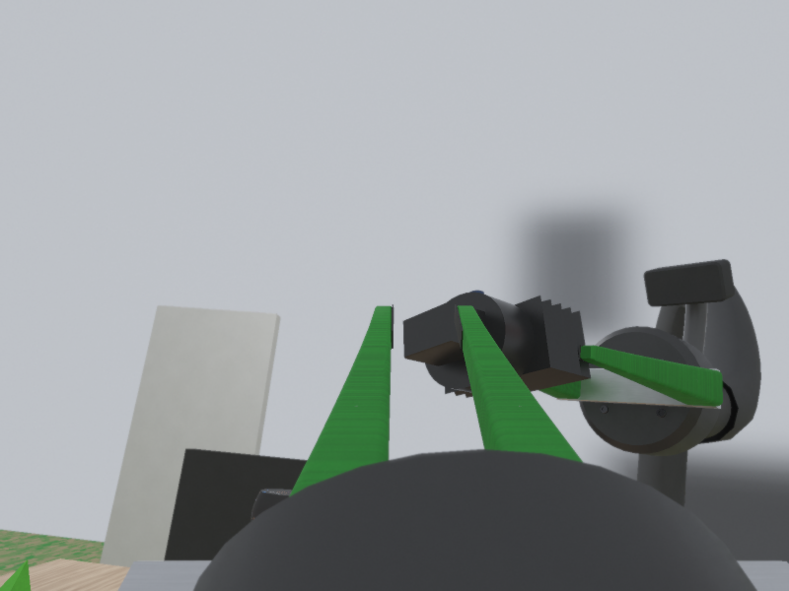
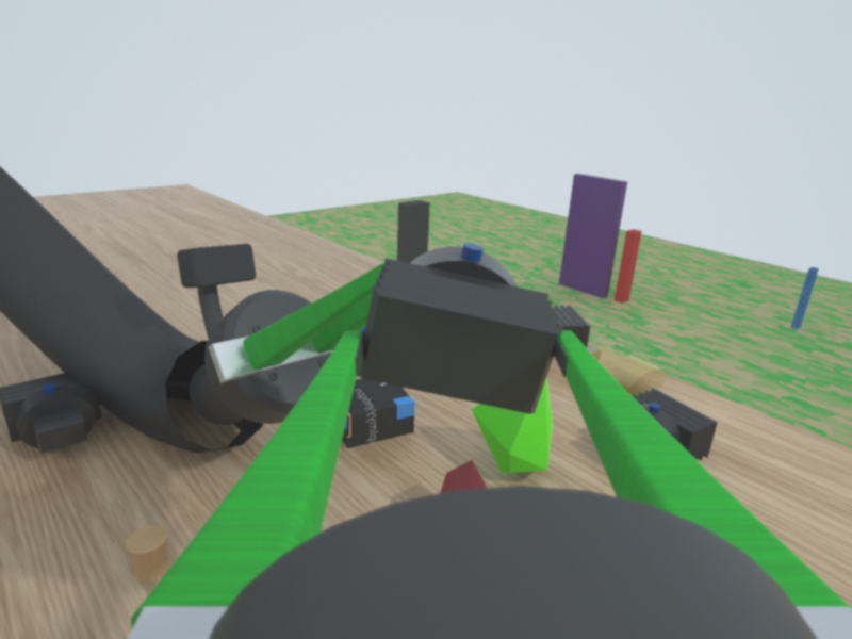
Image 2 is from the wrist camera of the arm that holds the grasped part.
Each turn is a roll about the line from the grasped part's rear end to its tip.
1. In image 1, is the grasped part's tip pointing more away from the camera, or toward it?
Toward

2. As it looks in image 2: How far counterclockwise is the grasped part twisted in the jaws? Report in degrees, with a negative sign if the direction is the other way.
-12

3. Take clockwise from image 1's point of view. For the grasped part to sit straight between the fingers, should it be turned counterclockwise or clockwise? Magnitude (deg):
Clockwise, 12 deg

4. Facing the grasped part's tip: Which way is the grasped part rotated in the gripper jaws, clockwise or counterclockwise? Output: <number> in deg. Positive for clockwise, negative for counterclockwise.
-12

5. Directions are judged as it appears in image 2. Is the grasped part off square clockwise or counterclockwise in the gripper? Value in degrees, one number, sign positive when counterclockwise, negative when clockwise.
-12
